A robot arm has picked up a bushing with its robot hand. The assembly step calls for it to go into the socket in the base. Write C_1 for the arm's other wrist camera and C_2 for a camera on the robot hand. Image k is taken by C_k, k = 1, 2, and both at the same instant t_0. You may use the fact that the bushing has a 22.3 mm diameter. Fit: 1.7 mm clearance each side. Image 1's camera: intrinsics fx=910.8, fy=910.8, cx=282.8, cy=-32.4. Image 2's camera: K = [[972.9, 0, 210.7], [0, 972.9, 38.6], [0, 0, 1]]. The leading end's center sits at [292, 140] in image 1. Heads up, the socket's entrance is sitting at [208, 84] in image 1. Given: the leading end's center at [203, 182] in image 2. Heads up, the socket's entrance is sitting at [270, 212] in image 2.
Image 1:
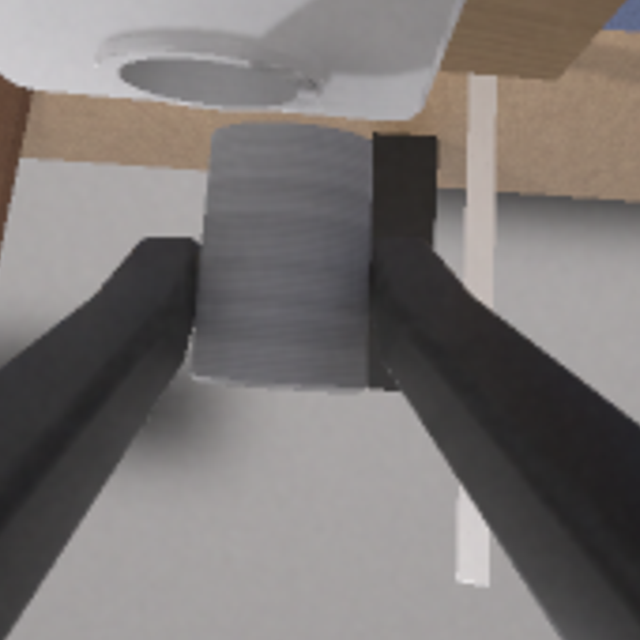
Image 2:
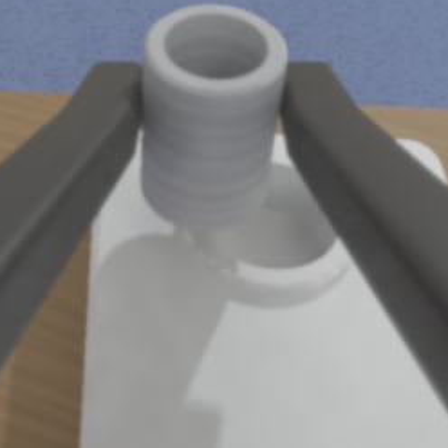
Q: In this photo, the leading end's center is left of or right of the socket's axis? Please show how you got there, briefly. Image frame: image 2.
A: Leading end at [203, 182], socket at [270, 212]
Gap along the axis ≈ 6.8 mm
Pushed straight in, it lands at [200, 208]
Its miss has a component of 69.5 px left
Scale that way ≈ 5.57 px/mm
Offset = 69.5 / 5.57 = 12.5 mm
Final answer: left
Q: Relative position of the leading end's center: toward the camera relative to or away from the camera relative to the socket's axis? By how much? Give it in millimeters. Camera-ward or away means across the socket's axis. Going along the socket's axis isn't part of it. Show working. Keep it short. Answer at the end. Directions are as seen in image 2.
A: Image 2: leading end at [203, 182], socket at [270, 212]
Image 1: leading end at [292, 140], socket at [208, 84]
Let g be the gap along the axis, d the offset away from image 2's camera, and s the offset to the right in image 2
s ≈ -12.5 mm
In image 2 it looks 2.7 mm out along the axis: 0.68 g + 0.73 d + 0.04 s = 2.7
In image 1 it looks 6.2 mm out along the axis: 0.97 g + 0.24 d - 0.01 s = 6.2
Solving: g = 6.7 mm, d = -1.9 mm
Final answer: toward, 1.9 mm
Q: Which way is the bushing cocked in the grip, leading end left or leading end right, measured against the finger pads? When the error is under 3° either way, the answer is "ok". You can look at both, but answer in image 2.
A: left
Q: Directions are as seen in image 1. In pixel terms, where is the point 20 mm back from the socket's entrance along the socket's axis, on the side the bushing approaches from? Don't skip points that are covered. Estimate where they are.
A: [189, 230]
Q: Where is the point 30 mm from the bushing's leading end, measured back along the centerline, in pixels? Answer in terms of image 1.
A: [277, 377]
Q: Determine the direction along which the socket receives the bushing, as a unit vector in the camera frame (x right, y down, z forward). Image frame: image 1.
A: [0.10, -0.92, 0.37]
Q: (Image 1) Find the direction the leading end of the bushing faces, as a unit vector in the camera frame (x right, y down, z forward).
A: [0.07, -0.92, 0.38]
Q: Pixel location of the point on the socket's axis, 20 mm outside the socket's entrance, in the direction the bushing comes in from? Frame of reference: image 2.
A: [286, 131]
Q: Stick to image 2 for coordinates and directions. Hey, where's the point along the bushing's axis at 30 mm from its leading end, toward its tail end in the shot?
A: [215, 49]
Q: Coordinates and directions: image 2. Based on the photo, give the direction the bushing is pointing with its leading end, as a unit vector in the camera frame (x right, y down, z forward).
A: [-0.07, 0.78, 0.62]
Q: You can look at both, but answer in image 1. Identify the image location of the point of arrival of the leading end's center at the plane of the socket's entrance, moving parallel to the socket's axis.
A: [297, 93]
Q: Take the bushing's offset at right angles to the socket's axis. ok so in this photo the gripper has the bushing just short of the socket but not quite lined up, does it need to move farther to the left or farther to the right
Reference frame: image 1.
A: farther to the left
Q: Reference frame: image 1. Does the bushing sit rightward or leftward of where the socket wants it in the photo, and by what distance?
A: Rightward, 12.6 mm
